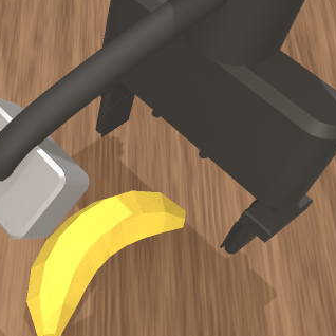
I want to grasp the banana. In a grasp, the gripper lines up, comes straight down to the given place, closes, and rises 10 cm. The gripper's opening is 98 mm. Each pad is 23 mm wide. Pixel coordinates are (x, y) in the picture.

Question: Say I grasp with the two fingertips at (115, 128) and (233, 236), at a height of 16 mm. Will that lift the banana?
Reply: No
